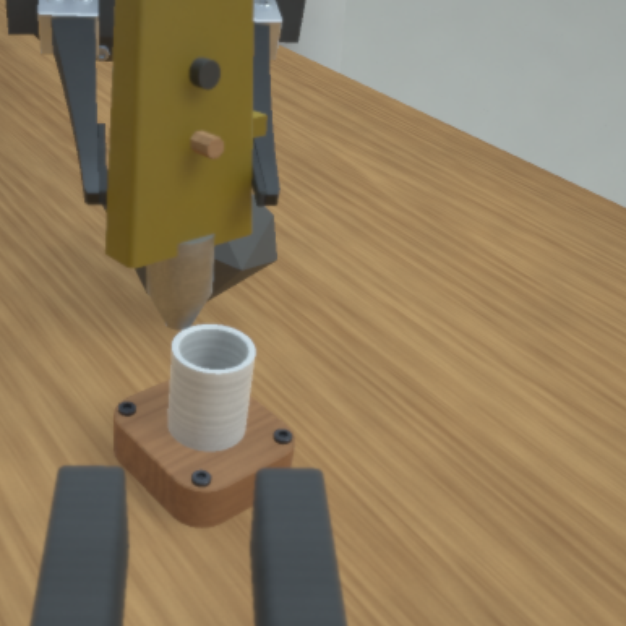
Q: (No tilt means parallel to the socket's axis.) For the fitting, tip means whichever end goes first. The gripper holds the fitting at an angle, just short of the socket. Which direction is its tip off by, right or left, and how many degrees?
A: Right, 2 degrees

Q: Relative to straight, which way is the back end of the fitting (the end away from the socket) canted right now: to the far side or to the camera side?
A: Far side

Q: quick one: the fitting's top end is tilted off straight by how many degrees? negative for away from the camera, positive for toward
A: -6°

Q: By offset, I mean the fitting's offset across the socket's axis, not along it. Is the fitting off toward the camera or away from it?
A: toward

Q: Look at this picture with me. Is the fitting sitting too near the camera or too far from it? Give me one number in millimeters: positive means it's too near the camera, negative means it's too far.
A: +4.0 mm

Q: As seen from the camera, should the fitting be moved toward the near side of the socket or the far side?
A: far

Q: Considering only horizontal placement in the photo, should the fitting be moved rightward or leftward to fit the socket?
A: It should be moved rightward.
